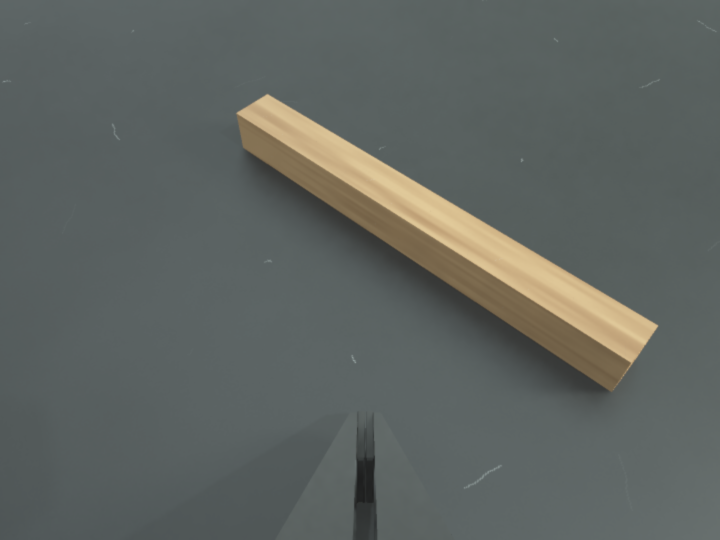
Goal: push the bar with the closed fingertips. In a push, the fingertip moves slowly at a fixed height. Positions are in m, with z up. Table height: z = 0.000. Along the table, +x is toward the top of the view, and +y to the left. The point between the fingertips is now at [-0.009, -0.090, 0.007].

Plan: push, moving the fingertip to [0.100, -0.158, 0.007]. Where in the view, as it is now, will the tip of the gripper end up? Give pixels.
[532, 176]

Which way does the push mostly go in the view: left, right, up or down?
up

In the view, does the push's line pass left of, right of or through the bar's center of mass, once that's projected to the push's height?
Right of it

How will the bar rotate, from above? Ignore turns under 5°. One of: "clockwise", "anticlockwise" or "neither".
anticlockwise

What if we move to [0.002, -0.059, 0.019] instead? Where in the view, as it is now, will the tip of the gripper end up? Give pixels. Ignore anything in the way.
[256, 379]

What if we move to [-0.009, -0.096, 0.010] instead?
[385, 426]
